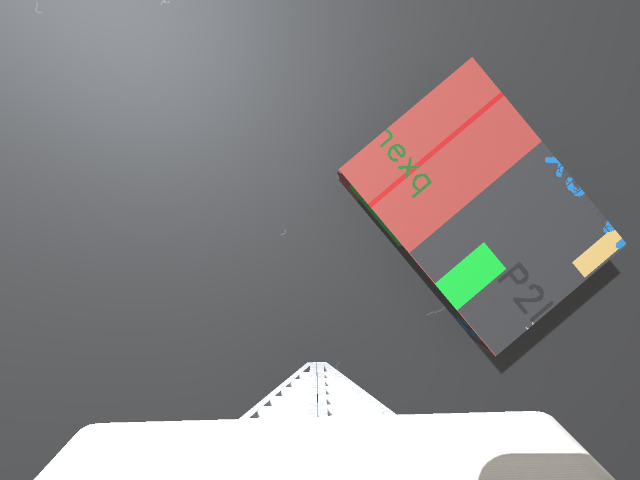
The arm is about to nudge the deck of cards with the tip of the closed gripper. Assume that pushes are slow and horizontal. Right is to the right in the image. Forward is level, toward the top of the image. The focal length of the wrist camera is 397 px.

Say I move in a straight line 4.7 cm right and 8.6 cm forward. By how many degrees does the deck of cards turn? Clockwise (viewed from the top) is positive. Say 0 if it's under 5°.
42

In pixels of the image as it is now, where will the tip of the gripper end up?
[438, 145]

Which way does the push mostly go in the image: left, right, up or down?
up
